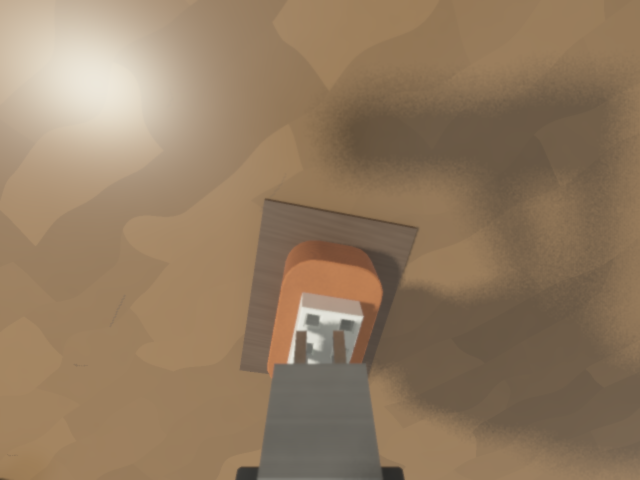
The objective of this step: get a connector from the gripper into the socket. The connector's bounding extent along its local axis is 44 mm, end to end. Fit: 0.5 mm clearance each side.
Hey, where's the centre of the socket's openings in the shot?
(322, 351)
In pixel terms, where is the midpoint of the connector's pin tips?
(319, 358)
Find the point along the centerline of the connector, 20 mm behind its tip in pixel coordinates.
(319, 415)
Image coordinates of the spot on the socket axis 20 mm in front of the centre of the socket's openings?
(325, 397)
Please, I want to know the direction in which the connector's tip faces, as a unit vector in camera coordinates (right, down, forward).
[0.00, -0.51, 0.86]
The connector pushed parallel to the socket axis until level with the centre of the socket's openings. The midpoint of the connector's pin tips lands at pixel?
(319, 351)
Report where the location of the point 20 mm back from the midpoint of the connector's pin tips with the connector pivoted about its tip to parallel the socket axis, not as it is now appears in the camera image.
(322, 408)
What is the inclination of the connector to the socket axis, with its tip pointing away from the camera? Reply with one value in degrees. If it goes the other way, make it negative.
-9
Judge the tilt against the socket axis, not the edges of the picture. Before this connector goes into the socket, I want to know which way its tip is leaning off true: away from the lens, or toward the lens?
Toward the lens
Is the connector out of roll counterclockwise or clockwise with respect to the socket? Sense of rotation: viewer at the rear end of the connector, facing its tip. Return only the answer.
Counterclockwise
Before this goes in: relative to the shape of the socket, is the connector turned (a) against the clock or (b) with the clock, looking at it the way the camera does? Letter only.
a
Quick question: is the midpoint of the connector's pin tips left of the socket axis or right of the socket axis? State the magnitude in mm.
1.2 mm left
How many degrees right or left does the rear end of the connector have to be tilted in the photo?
2° right.
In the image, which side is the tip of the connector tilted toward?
Right
